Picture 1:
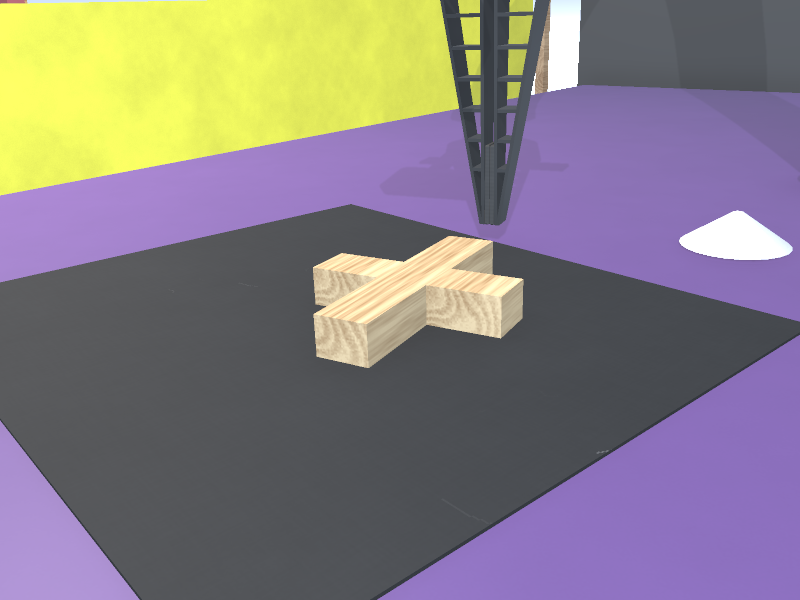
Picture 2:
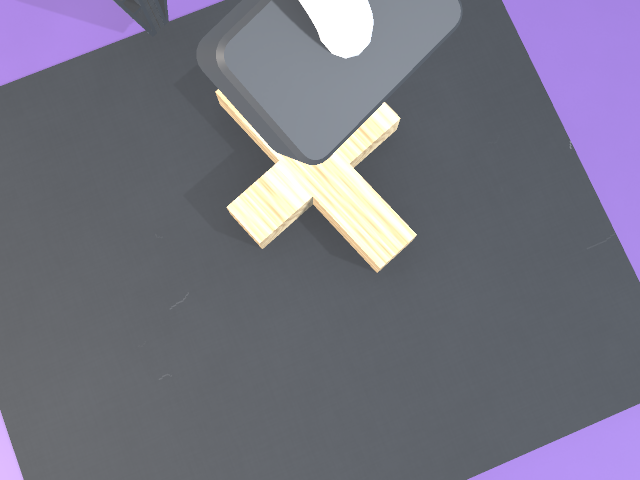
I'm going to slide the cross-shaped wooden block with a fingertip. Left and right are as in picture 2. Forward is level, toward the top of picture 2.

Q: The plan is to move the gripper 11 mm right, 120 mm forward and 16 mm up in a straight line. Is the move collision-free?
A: Yes
